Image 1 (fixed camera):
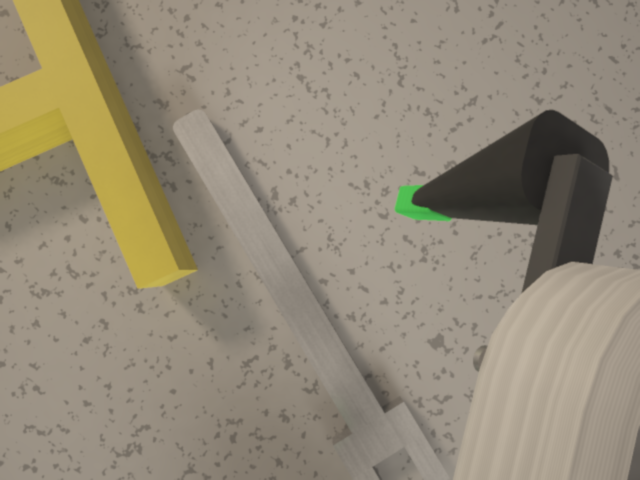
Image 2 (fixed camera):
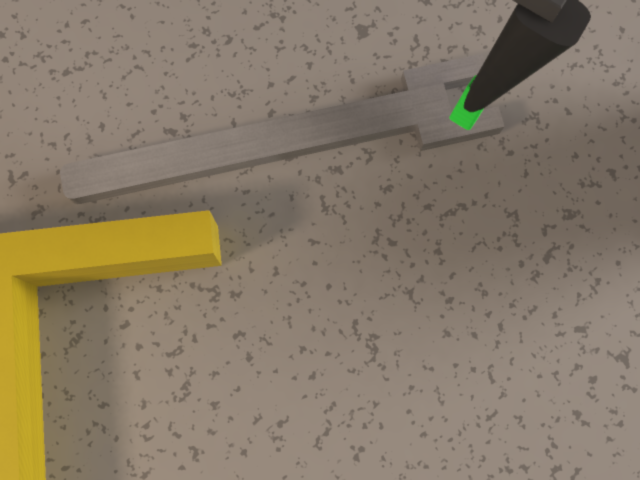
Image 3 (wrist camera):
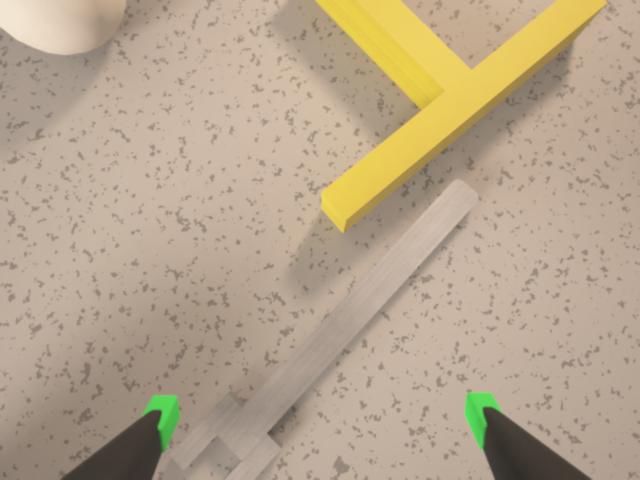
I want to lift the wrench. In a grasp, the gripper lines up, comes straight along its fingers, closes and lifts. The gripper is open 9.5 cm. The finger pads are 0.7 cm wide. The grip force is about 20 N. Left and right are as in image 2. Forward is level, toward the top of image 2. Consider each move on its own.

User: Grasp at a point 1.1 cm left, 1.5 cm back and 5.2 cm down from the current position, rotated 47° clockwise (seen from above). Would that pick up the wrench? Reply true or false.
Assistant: true

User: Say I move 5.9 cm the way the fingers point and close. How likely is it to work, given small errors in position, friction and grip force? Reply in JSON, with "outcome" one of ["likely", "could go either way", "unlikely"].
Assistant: {"outcome": "unlikely"}

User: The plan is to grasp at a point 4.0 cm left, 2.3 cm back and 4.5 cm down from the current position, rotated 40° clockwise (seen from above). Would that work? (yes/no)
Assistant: no

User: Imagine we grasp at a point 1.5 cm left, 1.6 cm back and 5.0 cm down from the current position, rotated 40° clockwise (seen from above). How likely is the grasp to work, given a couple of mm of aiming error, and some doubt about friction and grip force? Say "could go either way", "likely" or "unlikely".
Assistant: could go either way

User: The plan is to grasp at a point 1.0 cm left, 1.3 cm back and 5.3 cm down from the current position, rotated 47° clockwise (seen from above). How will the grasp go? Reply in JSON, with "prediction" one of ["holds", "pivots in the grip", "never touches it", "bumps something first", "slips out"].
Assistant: {"prediction": "holds"}

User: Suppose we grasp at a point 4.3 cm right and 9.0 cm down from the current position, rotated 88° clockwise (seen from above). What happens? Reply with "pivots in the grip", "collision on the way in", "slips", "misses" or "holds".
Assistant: collision on the way in
